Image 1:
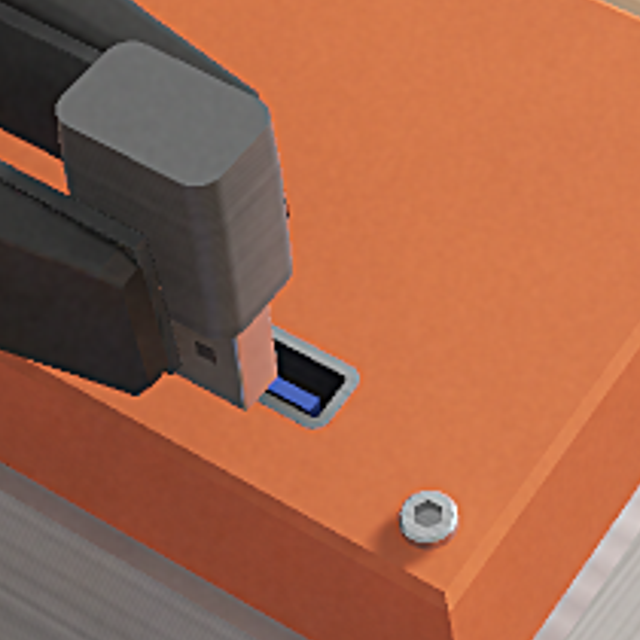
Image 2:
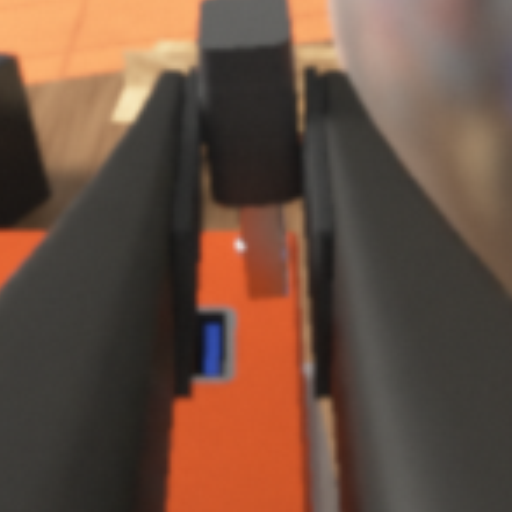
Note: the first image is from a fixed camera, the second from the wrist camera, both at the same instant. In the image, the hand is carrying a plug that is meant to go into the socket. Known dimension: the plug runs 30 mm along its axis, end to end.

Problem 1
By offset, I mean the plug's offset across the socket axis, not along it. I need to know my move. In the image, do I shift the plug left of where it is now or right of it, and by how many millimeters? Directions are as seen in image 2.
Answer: Left of it, 7.0 mm
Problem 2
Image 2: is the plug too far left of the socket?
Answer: no
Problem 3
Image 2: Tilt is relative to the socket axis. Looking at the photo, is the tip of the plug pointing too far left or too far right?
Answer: It's pointing too far right.
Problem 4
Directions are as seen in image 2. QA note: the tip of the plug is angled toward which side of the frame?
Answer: Right
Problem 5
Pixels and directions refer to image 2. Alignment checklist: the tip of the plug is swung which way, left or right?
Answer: right
